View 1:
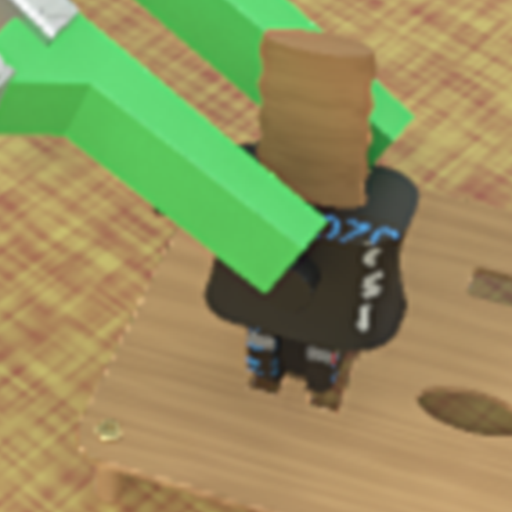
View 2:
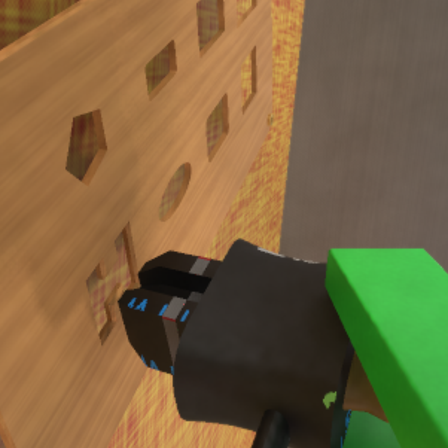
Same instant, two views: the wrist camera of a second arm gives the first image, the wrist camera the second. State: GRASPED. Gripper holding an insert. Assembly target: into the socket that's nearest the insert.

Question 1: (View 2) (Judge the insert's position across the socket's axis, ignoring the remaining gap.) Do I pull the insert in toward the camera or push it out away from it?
Pull it in toward the camera, 2.9 mm.
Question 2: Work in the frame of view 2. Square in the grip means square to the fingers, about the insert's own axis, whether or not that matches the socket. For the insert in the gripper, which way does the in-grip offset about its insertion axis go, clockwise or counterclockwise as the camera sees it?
counterclockwise
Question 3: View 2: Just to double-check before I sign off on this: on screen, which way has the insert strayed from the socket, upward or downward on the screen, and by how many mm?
Downward, 2.3 mm
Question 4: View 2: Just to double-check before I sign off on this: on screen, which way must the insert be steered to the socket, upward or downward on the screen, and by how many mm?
Upward, 2.3 mm
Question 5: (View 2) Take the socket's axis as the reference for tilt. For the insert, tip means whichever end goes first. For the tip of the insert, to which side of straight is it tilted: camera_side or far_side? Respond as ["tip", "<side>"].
["tip", "far_side"]
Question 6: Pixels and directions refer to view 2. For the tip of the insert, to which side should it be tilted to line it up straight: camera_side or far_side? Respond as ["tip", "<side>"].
["tip", "camera_side"]
